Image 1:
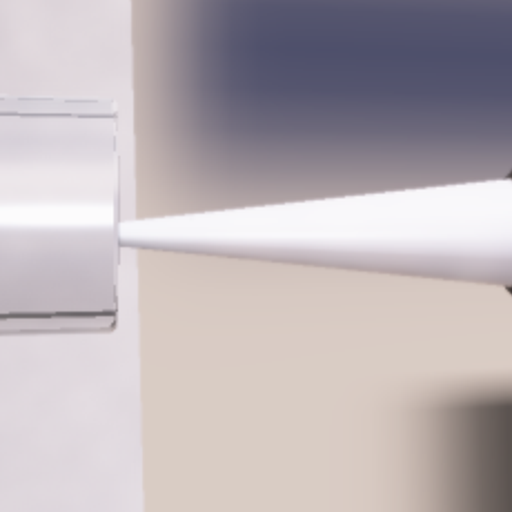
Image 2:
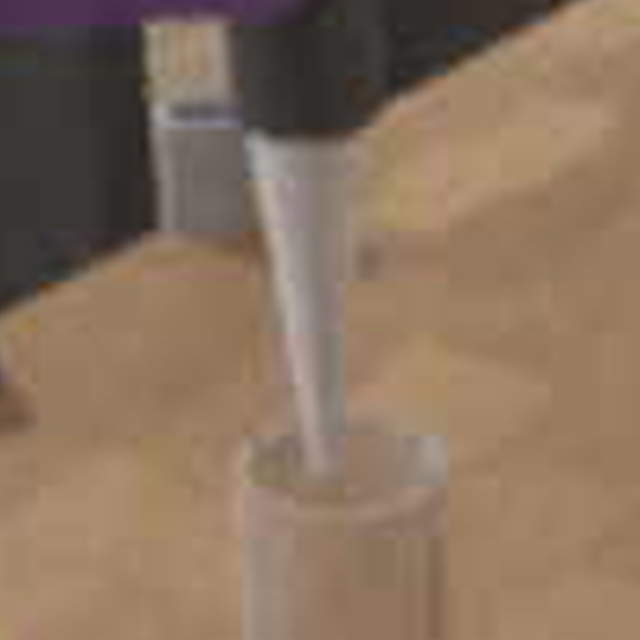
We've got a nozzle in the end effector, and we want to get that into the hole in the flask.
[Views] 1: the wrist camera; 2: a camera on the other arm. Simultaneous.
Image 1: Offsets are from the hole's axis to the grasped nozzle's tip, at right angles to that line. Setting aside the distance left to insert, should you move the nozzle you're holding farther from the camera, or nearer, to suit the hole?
Farther

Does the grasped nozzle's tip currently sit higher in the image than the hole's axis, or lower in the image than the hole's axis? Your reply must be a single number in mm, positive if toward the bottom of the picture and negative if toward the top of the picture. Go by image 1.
2

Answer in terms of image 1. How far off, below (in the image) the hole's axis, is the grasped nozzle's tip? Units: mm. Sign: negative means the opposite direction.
2

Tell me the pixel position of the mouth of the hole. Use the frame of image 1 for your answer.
(115, 215)

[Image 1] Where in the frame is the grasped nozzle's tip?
(118, 234)

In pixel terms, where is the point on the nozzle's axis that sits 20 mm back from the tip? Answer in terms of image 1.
(340, 233)

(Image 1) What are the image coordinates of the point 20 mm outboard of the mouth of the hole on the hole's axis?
(335, 214)

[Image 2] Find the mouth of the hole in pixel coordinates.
(341, 462)

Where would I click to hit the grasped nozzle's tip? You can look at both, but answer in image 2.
(325, 471)

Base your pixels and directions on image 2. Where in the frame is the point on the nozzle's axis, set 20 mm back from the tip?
(316, 289)

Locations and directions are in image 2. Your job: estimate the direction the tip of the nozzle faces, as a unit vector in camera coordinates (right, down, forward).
[0.01, 0.89, 0.46]

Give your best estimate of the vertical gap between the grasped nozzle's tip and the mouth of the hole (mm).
0

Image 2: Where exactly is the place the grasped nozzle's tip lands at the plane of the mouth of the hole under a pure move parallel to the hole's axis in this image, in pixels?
(325, 472)

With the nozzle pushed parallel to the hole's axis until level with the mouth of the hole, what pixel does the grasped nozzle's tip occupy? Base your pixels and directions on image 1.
(116, 234)
